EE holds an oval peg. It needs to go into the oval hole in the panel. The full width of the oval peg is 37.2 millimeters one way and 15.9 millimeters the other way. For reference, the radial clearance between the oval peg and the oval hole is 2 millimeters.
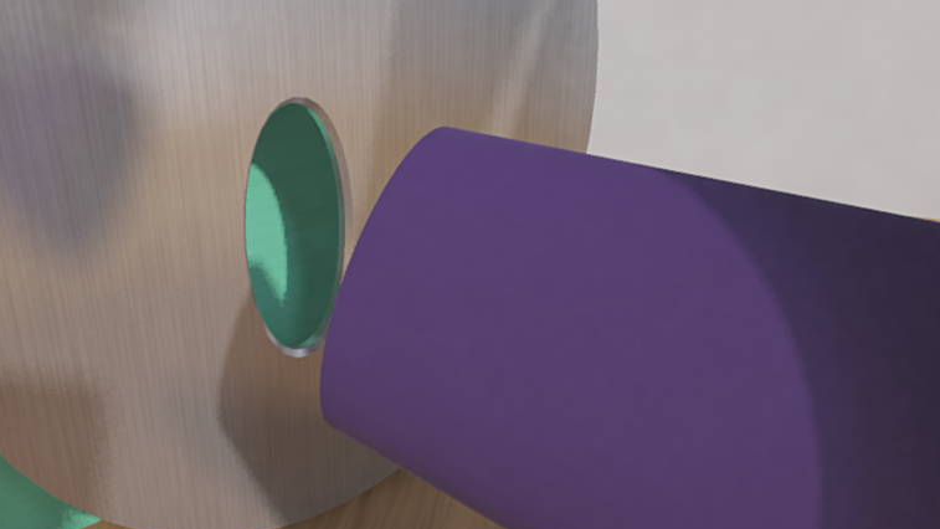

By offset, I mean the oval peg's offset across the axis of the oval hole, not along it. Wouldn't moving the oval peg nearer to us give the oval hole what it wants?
No

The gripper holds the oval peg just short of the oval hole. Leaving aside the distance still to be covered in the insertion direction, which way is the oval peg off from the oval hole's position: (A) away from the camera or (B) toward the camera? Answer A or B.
B

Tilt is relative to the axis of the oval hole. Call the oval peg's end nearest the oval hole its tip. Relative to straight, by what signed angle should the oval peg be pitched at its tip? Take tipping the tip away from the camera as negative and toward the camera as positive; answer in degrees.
-2°

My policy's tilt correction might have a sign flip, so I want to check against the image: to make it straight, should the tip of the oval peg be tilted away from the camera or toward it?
The tip should be tilted away from the camera.

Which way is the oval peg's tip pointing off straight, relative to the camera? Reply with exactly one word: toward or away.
toward

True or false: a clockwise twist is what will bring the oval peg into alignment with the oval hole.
False

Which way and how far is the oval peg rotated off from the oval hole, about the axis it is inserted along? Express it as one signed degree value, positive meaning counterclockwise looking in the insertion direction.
-30°

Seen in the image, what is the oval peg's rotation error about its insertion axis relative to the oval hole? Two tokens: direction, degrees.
clockwise 30
